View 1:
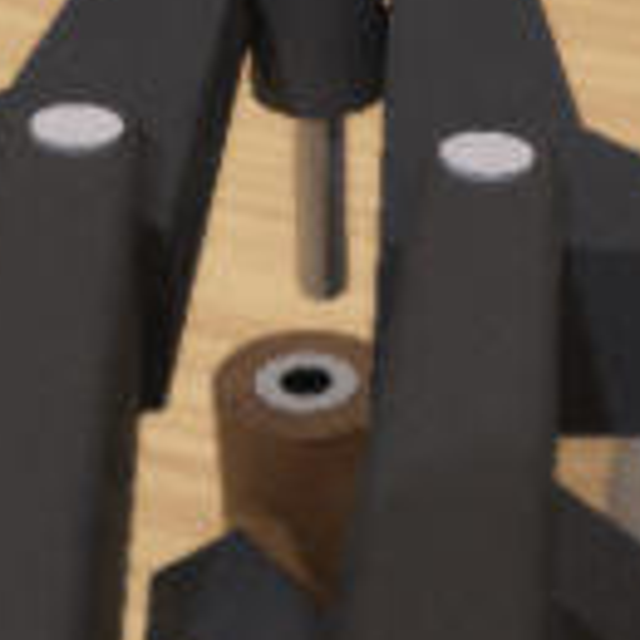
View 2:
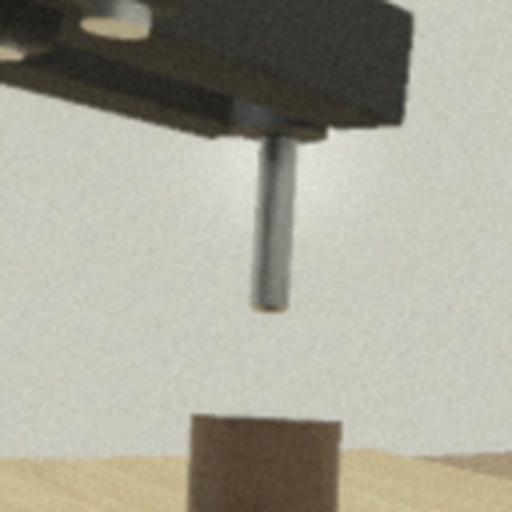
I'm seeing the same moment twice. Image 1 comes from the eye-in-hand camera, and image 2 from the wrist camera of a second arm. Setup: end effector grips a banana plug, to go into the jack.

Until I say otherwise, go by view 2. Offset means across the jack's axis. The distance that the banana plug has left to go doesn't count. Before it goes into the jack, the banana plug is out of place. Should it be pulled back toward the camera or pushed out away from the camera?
Pushed out
